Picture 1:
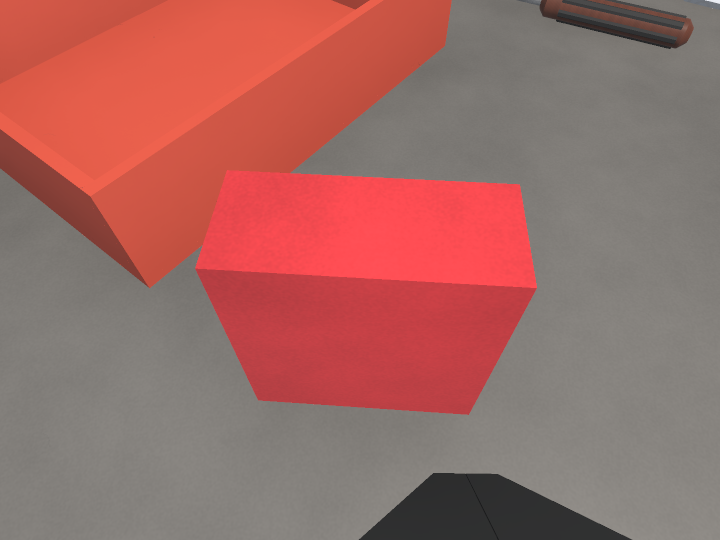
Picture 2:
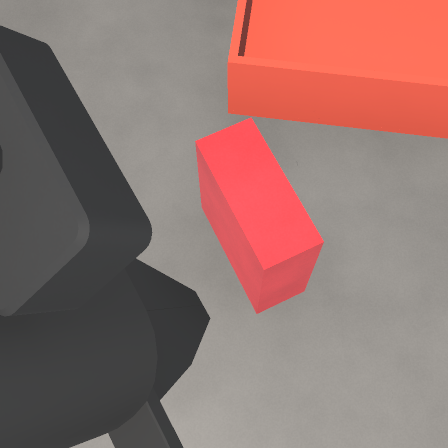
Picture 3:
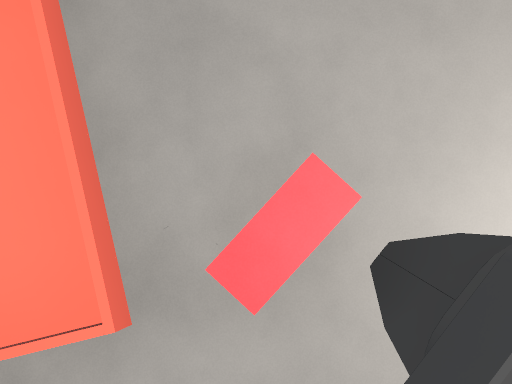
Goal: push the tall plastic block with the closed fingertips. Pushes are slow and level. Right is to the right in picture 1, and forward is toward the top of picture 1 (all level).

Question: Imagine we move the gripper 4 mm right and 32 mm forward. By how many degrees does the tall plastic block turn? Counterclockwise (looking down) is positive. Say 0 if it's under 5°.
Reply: 16
